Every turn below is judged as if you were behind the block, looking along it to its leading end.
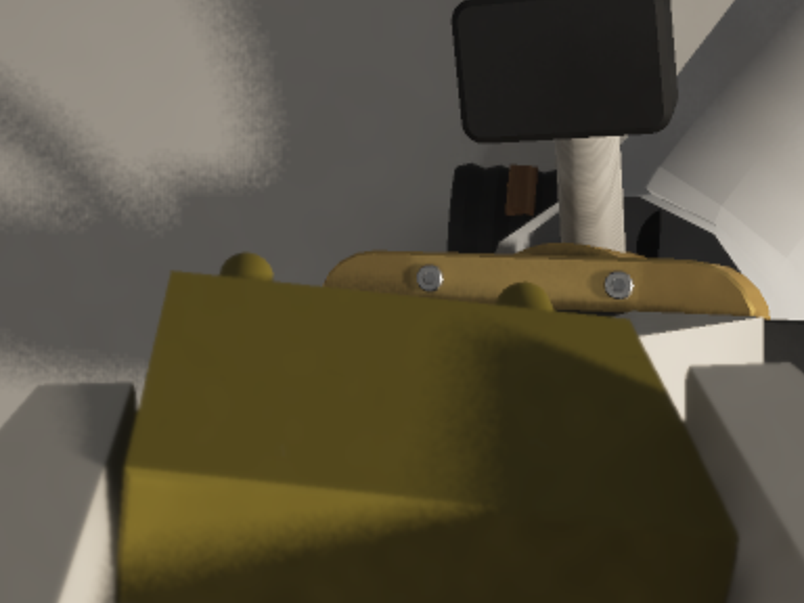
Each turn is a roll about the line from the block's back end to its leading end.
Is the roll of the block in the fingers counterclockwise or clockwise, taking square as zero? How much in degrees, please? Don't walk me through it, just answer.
9 degrees clockwise
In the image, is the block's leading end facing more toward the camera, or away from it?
Away
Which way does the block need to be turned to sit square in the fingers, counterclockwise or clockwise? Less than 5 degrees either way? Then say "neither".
Counterclockwise
